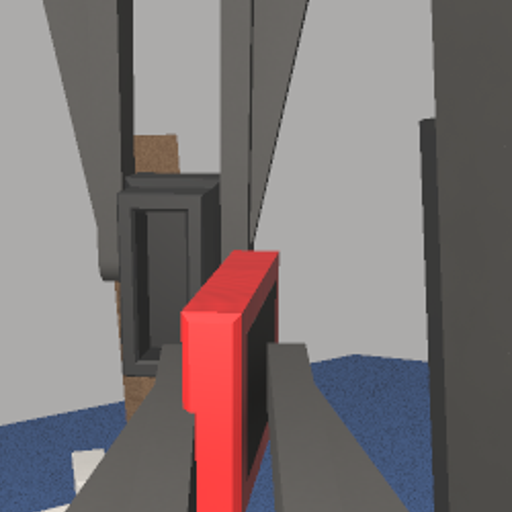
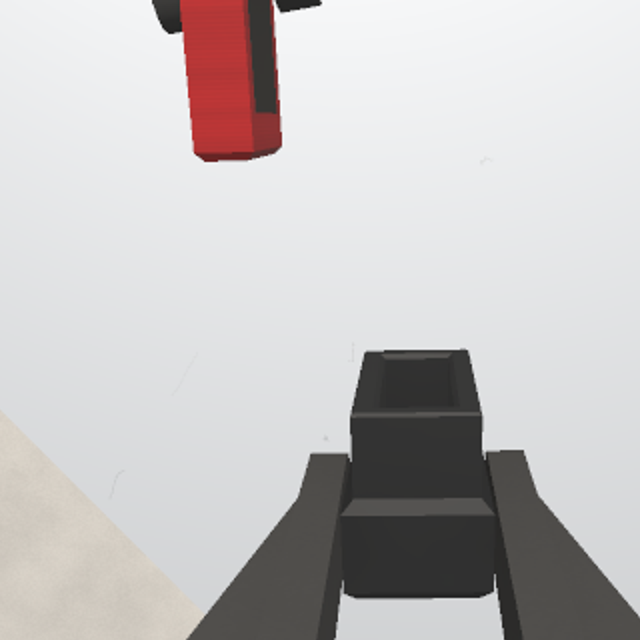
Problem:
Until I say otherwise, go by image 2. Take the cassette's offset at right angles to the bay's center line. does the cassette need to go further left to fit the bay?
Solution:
no

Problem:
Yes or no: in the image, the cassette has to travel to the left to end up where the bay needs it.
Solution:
No

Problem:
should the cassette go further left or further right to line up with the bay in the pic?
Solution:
further right

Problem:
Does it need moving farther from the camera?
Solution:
No.

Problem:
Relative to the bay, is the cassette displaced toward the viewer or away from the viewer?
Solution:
Away from the viewer
